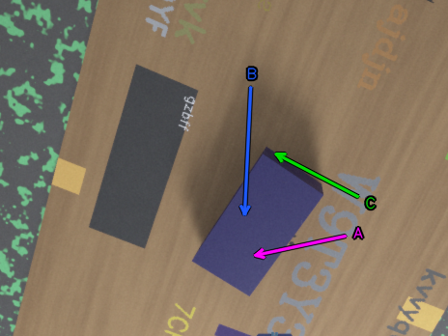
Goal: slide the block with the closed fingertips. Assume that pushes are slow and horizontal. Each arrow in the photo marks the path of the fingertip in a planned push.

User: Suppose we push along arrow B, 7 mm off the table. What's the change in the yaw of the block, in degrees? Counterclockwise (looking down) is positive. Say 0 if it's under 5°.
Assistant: 0
